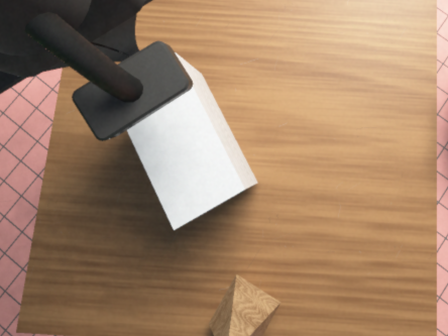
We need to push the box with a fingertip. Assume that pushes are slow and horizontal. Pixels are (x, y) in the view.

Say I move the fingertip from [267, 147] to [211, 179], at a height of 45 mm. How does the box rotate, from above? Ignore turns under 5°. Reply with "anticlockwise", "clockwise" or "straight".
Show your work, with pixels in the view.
In the view, it goes mostly left.
The center of mass is at [189, 140].
The push's line passes below the center of mass.
Pushing left, below the center of mass, turns it clockwise.
Answer: clockwise
